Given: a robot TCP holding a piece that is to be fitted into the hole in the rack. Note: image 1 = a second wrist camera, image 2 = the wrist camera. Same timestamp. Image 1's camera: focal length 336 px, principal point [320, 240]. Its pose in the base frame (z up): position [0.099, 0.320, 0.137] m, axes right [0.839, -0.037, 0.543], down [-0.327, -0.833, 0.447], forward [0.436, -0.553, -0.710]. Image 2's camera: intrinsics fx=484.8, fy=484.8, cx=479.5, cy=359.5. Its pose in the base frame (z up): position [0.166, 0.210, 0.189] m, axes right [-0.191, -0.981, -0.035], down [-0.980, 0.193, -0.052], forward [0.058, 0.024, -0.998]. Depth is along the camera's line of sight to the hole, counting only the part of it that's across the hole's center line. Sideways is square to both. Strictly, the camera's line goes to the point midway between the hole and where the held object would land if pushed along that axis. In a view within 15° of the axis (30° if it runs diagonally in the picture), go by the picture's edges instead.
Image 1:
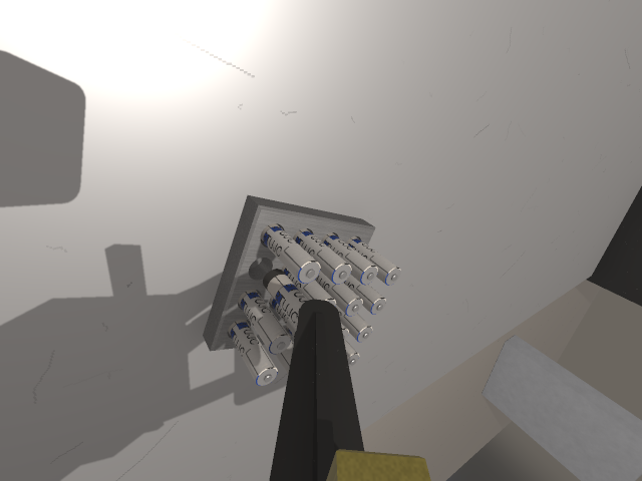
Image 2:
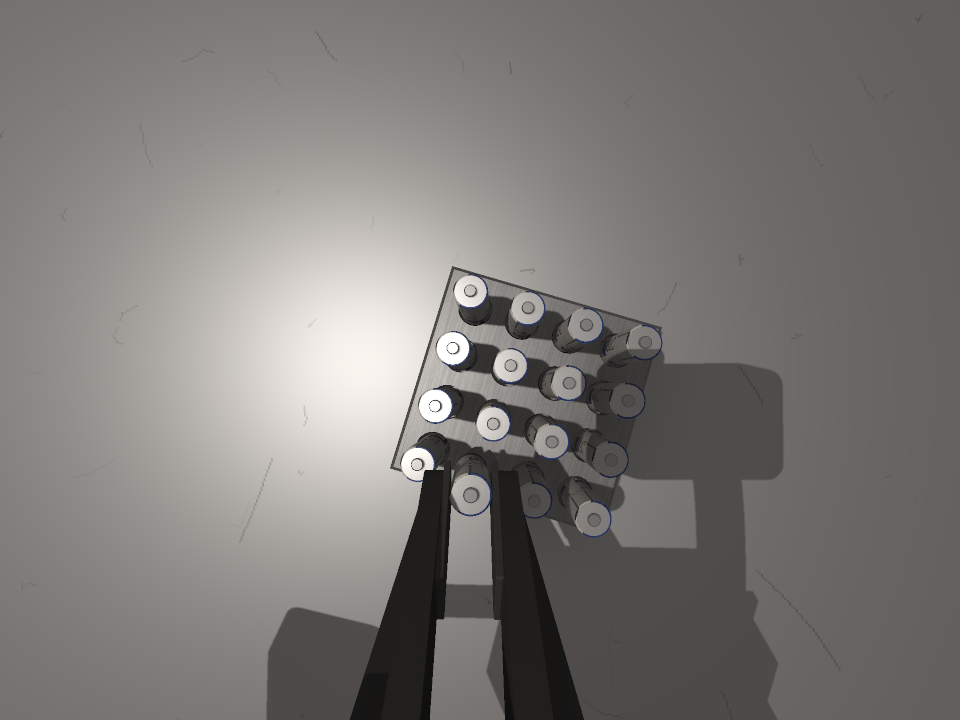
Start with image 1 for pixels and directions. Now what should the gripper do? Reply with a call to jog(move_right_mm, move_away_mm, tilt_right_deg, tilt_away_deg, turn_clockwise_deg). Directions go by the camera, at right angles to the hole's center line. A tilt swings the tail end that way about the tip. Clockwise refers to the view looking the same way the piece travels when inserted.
jog(-1.6, 1.8, 0, -3, 0)
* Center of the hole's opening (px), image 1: [260, 268]
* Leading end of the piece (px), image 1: [272, 278]
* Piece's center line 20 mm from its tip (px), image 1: [295, 305]
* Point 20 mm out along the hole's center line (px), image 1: [280, 292]
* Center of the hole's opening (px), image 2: [479, 463]
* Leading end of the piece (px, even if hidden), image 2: [471, 468]
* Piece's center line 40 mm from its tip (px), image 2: [470, 491]
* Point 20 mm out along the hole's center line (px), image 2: [477, 474]
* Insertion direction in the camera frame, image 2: [0.03, 0.05, 1.00]
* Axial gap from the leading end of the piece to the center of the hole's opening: 12 mm
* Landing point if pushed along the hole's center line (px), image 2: [472, 462]
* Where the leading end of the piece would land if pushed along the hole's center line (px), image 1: [261, 264]
